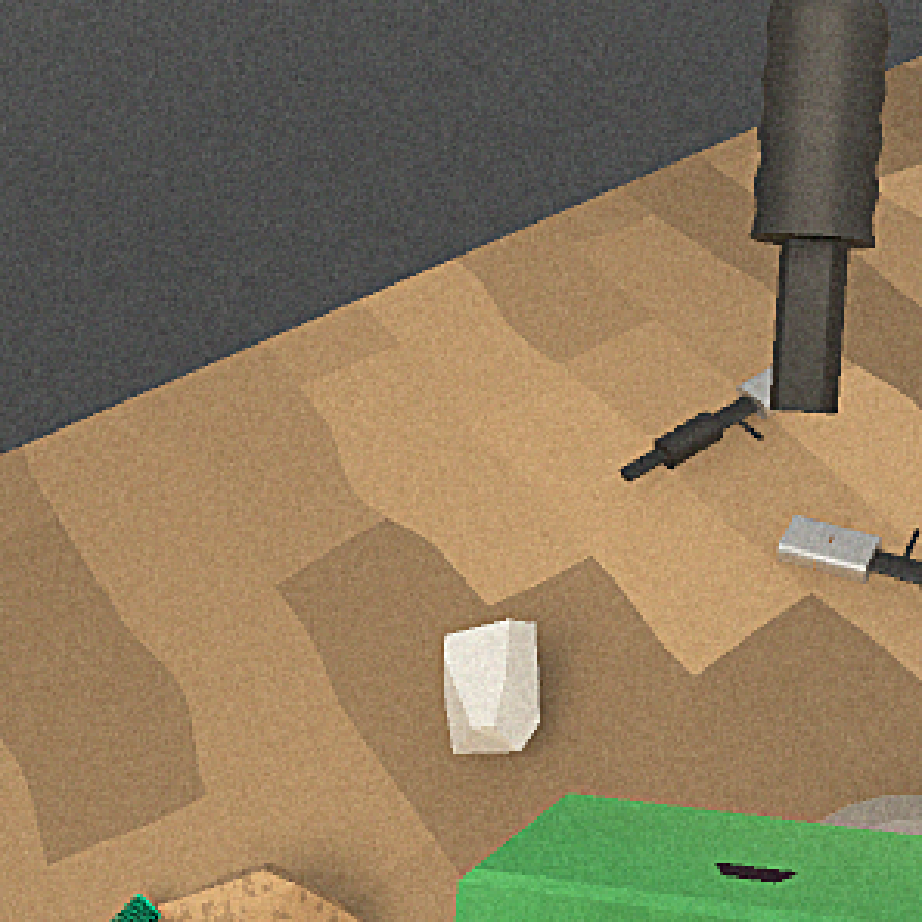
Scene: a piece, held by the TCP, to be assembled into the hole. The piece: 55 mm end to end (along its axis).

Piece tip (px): [801, 411]
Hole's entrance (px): [753, 873]
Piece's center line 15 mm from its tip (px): [818, 168]
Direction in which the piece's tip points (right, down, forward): [-0.07, 1.00, -0.01]
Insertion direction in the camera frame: [-0.07, 1.00, -0.01]
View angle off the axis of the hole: 71 degrees
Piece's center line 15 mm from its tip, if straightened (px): [818, 168]
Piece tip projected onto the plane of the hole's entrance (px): [772, 822]

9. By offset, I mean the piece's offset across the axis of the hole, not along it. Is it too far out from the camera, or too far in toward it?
Too far out from the camera, 9.1 mm.

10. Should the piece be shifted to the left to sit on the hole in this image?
Yes

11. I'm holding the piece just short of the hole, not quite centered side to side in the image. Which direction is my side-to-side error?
Rightward.

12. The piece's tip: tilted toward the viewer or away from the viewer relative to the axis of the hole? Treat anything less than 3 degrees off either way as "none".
none
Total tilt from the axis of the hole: 0 degrees
